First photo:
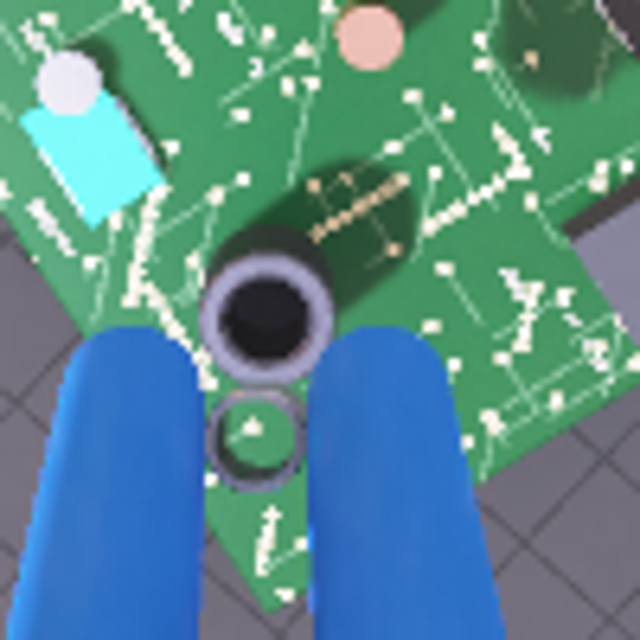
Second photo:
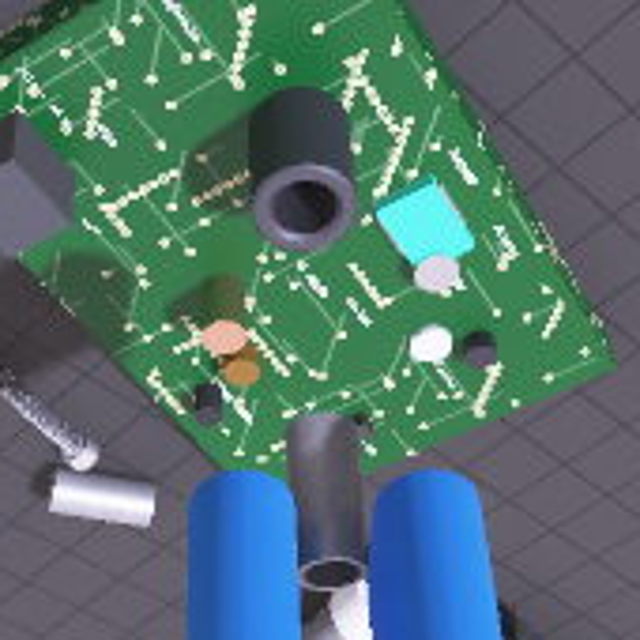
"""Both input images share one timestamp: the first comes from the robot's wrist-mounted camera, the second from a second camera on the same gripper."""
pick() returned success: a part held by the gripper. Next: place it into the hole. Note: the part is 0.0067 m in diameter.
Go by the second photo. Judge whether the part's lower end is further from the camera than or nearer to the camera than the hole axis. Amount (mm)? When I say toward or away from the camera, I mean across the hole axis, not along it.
1 mm nearer

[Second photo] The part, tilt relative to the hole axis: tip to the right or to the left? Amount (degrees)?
0 degrees

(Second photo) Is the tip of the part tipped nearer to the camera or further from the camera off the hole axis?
nearer
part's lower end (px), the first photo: x=263, y=428
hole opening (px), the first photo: x=267, y=321
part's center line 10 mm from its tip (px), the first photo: x=257, y=436
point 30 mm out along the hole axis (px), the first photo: x=263, y=412
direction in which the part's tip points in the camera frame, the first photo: [0.04, 0.09, 1.00]
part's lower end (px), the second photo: x=320, y=432
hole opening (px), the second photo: x=304, y=211
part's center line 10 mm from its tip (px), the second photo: x=328, y=528
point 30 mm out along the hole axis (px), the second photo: x=319, y=420
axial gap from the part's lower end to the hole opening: 32 mm
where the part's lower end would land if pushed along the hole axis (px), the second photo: x=304, y=207
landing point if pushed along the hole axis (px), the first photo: x=267, y=328
